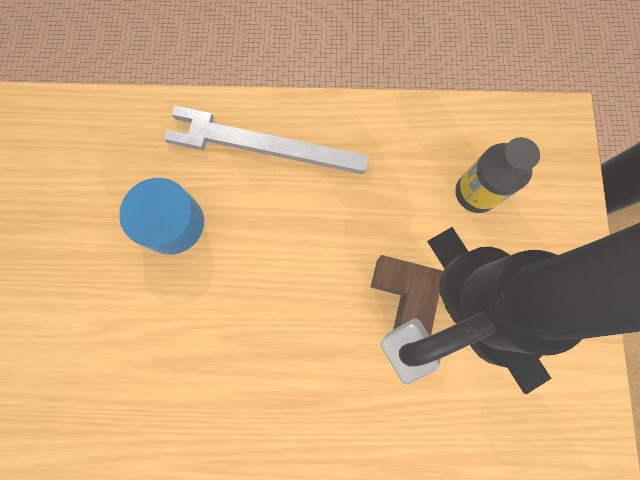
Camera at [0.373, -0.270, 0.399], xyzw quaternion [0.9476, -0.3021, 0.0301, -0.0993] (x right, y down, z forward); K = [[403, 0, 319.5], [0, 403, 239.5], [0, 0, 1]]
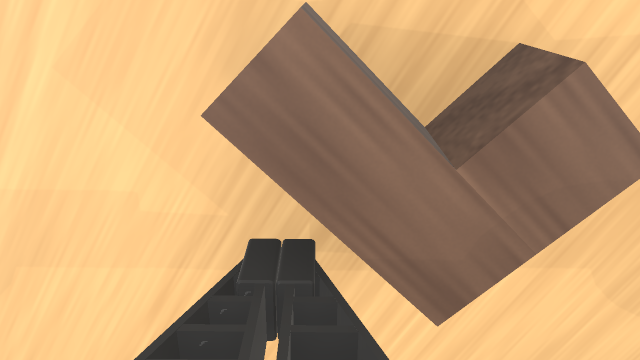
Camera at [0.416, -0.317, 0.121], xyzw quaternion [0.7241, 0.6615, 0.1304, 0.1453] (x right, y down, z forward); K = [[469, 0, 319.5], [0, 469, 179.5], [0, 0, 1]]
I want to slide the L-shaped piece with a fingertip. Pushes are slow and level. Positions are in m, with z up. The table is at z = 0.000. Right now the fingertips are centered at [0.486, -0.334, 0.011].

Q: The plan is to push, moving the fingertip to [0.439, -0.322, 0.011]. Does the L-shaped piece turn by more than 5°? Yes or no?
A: Yes
